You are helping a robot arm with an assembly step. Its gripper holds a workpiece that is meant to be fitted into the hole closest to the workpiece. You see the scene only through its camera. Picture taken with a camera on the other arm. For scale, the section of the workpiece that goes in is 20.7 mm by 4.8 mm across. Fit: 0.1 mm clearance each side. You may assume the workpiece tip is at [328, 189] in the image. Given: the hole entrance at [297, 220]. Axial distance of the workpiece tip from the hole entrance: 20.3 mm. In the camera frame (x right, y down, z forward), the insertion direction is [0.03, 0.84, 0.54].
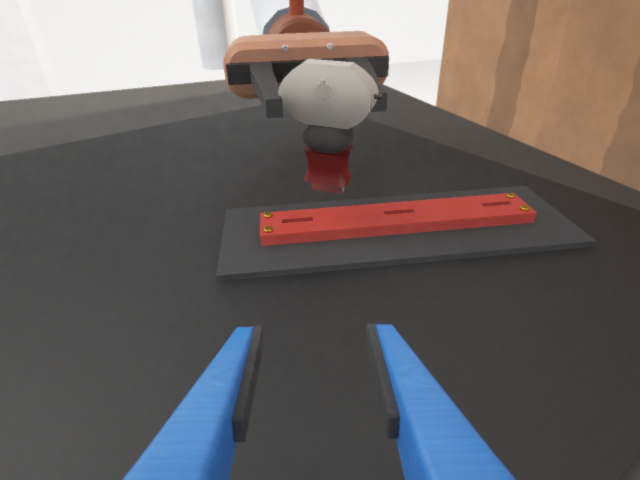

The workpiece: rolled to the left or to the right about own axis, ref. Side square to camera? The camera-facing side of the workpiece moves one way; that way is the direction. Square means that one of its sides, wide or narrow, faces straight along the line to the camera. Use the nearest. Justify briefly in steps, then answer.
Across its tip, its midline runs from [313, 187] to [342, 192]
Square to the camera, that would run from [312, 189] to [343, 189]
So it's rolled about 19° to the left
=> left
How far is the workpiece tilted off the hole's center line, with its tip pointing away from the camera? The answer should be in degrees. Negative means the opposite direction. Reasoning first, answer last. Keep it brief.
Tip at [328, 189]
50 mm back along its center line: [328, 113]
If it were straight, that would be at [326, 111]
The difference has a component of 2.1 px nearer to the camera
At about 0.49 px/mm, that's 2.1 / 0.49 = 4.3 mm
Its top leans asin(4.3 / 50) = 5° that way, so its tip points further from the camera
=> 5
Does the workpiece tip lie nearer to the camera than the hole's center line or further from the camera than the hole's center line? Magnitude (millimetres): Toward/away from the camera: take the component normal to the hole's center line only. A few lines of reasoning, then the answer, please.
Tip at [328, 189], hole at [297, 220]
Gap along the axis ≈ 20.3 mm
Pushed straight in, it lands at [328, 217]
Its miss has a component of 1.4 px further from the camera
Scale that way ≈ 0.74 px/mm
Offset = 1.4 / 0.74 = 1.9 mm
=> 1.9 mm further
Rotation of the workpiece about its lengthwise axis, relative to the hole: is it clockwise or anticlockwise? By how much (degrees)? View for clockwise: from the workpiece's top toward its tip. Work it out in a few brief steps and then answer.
Across its tip, its midline runs from [313, 187] to [342, 192]
Matched to the hole, that would run from [312, 191] to [343, 188]
So it's rolled about 26° clockwise
=> 26 degrees clockwise
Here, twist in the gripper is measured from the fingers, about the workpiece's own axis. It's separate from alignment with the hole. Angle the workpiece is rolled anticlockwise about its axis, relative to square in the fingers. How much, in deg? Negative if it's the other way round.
-26
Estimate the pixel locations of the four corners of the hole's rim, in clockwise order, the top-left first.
[281, 219], [312, 216], [313, 220], [281, 223]
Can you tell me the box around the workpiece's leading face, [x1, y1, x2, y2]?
[312, 185, 343, 194]
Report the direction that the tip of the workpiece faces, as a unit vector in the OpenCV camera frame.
[0.01, 0.79, 0.61]
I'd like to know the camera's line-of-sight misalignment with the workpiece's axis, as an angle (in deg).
60
